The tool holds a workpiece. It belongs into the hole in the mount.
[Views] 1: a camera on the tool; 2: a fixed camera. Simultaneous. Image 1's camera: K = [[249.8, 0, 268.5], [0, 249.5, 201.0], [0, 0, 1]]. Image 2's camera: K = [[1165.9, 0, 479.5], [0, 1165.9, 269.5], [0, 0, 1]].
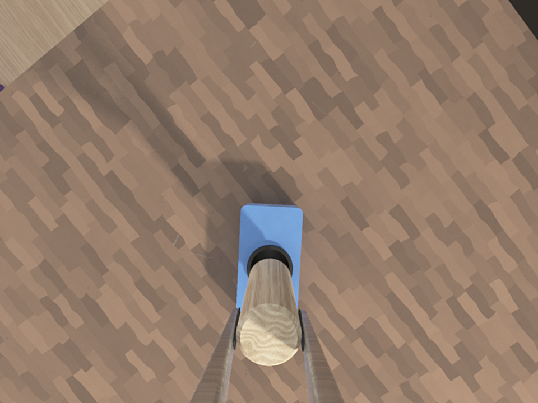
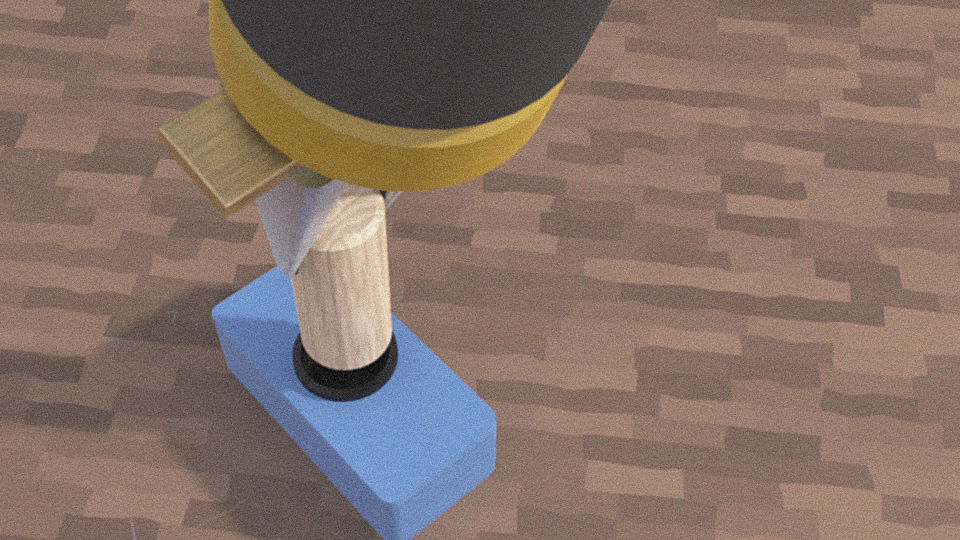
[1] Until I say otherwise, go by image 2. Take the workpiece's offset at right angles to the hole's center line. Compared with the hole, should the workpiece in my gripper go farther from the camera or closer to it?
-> It should go farther from the camera.
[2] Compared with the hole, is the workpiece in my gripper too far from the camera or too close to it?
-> It's too close to the camera.
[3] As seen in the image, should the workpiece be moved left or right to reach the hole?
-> Left
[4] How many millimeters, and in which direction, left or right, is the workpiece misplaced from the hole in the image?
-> 1 mm, right
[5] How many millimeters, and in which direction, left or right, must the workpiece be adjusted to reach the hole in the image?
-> 1 mm, left
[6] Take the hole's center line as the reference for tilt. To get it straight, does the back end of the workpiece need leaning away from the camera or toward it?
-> Away from the camera
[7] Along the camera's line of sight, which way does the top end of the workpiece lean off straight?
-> Toward the camera
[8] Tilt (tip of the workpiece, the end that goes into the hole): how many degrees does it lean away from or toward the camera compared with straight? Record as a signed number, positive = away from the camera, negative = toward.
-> 2°
